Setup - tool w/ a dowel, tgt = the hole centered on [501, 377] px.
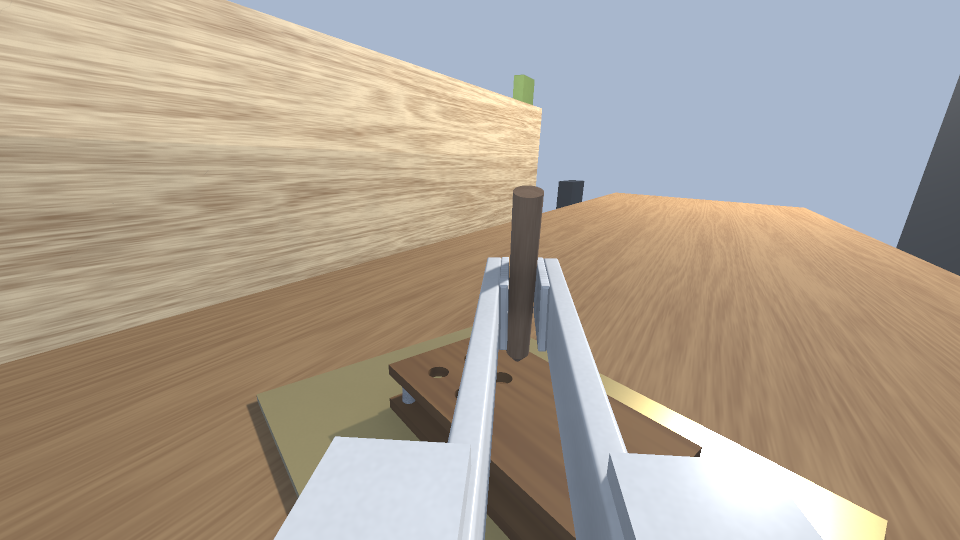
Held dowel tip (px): [517, 359]
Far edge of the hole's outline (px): [502, 372]
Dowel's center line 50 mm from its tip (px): [526, 223]
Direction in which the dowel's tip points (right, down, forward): [0.01, 0.82, 0.58]
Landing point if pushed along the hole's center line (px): [513, 398]
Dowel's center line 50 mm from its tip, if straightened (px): [529, 205]

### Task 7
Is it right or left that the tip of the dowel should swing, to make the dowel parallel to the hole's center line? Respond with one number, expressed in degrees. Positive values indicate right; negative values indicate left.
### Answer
-0.8

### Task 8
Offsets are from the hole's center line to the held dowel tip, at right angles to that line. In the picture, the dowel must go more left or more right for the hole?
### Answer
More left

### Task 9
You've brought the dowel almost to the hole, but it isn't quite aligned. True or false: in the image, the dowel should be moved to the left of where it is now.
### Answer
True

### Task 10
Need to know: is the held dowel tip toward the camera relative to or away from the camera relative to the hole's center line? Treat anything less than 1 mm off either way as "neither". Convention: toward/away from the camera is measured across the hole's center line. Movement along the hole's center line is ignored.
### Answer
Toward

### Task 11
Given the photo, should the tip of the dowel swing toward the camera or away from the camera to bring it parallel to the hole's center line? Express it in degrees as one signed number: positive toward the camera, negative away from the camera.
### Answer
18.8

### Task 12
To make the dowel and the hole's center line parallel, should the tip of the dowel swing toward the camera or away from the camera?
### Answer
Toward
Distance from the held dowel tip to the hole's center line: 12.8 mm
